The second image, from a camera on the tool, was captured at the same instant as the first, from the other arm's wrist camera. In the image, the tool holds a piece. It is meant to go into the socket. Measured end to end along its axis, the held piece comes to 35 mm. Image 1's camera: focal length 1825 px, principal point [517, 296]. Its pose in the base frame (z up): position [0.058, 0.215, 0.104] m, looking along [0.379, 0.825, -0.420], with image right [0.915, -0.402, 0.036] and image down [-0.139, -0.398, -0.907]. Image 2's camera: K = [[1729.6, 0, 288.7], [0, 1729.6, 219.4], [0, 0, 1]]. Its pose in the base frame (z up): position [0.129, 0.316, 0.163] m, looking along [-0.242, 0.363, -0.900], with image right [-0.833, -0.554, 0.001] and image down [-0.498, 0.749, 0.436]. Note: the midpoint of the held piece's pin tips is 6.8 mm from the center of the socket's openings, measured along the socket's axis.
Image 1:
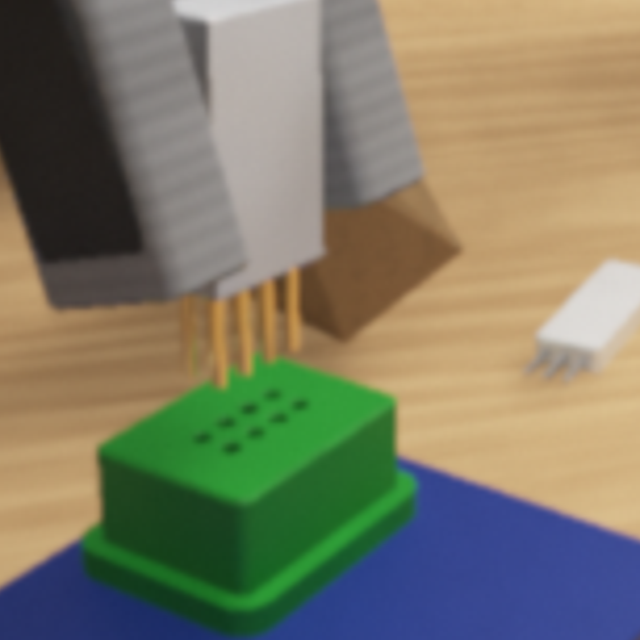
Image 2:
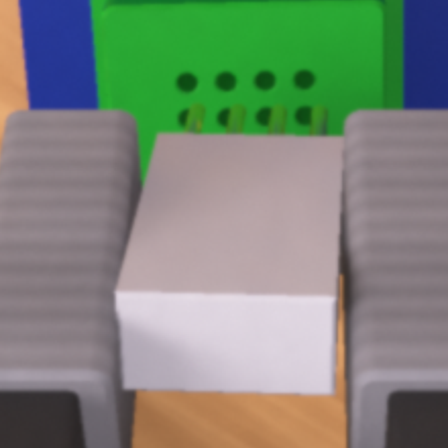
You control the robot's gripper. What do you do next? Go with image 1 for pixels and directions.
Swing the piece's back end 4° nearer to the camera, pivoting on its tip. Shift the piece 0.7 mm to the right and 0.9 mm further from the camera. Then push it straight in.
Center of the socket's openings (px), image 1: [251, 419]
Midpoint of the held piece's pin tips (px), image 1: [241, 361]
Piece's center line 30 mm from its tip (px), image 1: [232, 51]
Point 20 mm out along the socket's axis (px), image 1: [245, 229]
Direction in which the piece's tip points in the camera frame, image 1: [-0.03, 0.93, 0.36]
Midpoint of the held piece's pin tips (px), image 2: [258, 129]
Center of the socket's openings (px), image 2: [246, 100]
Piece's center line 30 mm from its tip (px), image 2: [231, 310]
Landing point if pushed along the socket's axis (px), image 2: [260, 100]
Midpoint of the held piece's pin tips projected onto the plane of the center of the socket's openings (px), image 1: [243, 424]

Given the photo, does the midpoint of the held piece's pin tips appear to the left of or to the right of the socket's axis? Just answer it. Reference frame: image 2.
Right
